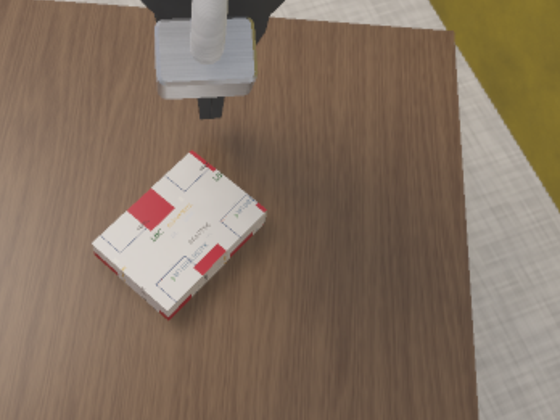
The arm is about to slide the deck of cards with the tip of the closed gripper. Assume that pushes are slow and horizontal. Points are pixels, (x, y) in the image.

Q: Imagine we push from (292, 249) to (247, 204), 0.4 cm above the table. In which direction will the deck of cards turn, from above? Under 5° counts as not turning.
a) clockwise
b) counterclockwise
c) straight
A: b
